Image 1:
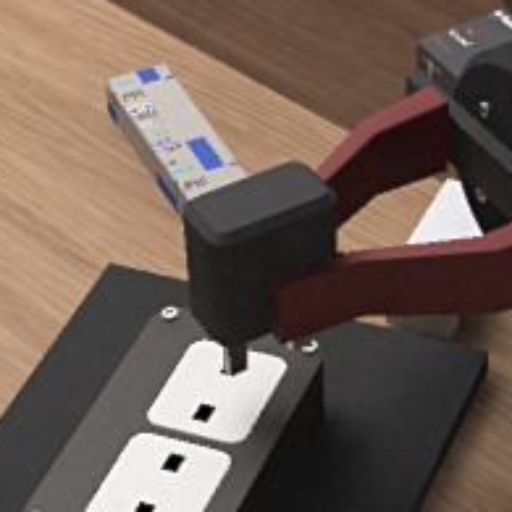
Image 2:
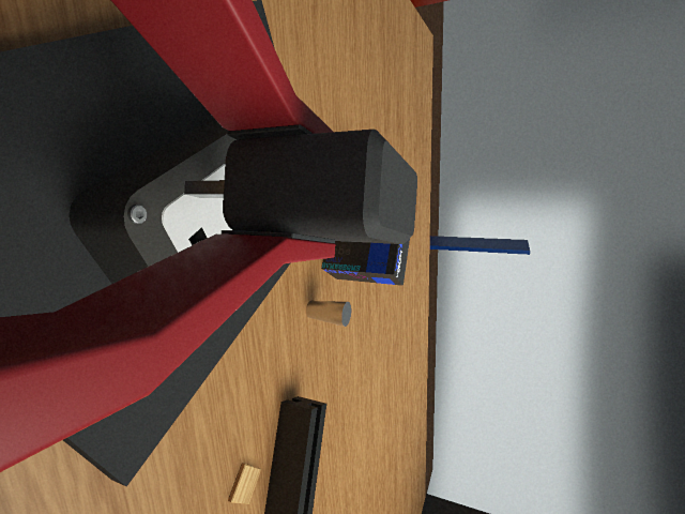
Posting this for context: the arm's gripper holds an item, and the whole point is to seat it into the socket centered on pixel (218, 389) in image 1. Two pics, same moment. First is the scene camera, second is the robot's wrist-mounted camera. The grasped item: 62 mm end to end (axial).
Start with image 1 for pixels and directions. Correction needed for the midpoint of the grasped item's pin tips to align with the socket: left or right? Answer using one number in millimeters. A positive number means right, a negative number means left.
-16.0
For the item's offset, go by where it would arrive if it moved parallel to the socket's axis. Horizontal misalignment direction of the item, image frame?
right
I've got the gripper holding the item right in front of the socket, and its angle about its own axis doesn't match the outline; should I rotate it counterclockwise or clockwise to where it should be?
Rotate it 38° counterclockwise.
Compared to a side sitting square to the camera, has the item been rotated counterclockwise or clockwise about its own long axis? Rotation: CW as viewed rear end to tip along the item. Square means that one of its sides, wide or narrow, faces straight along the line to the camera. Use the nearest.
counterclockwise
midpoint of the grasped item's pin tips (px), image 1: (267, 358)
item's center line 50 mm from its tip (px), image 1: (260, 230)
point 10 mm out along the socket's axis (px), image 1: (216, 365)
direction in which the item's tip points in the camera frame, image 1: [0.02, 0.72, 0.70]
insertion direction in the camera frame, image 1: [0.02, 0.72, 0.70]
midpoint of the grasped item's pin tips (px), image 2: (217, 195)
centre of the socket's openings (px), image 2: (216, 222)
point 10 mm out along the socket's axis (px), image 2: (237, 223)
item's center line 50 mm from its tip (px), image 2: (357, 195)
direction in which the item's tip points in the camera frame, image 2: [-0.92, -0.06, 0.40]
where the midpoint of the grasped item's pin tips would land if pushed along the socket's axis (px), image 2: (189, 196)
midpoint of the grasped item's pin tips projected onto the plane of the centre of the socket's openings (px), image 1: (269, 387)
